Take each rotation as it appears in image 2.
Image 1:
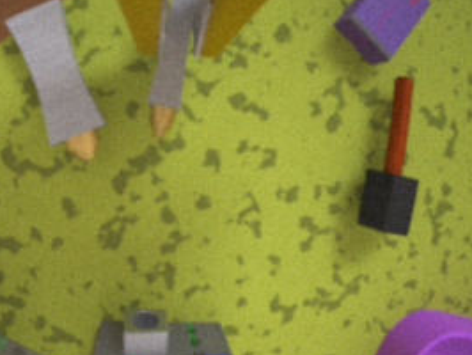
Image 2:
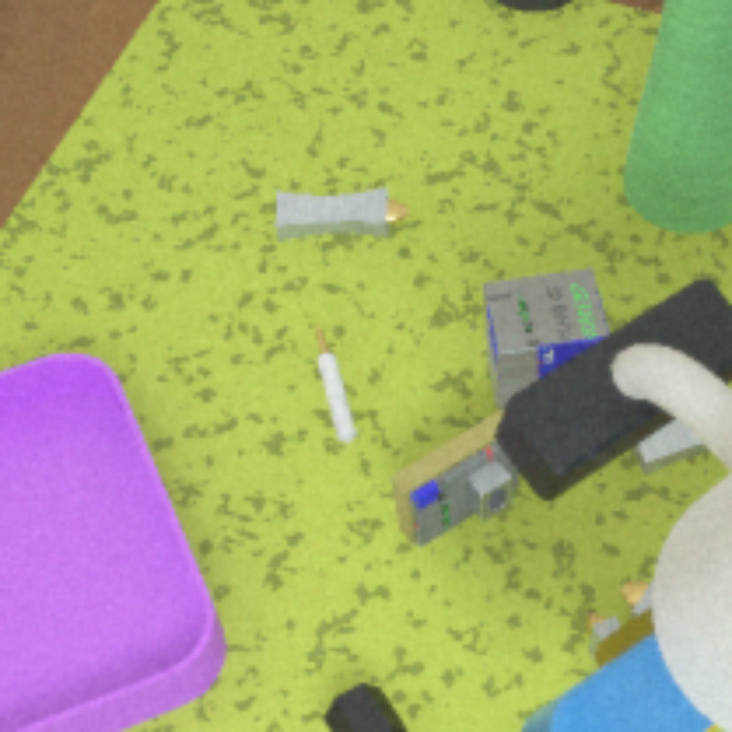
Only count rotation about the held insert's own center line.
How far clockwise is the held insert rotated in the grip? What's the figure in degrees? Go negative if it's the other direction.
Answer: +4

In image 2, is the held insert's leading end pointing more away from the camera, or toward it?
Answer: away
